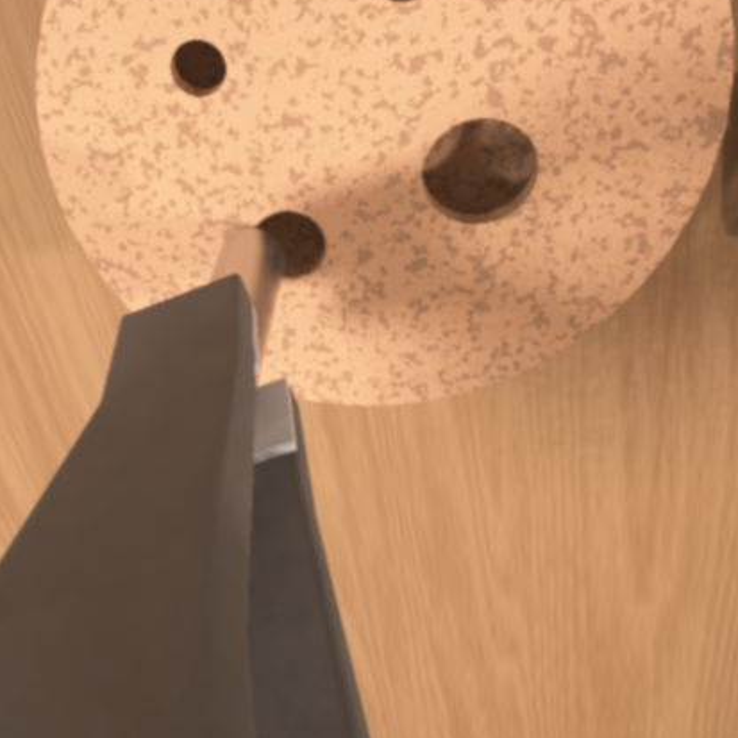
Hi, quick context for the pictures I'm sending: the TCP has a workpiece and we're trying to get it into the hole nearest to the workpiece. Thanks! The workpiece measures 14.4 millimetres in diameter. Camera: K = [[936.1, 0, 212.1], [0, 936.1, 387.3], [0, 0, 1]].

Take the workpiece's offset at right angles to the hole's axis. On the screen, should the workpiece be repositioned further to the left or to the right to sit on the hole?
It should be repositioned further to the right.

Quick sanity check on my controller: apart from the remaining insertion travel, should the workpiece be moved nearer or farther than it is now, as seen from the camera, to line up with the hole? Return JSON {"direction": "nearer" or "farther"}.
{"direction": "nearer"}

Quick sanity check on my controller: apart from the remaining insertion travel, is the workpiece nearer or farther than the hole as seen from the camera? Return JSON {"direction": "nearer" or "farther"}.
{"direction": "farther"}
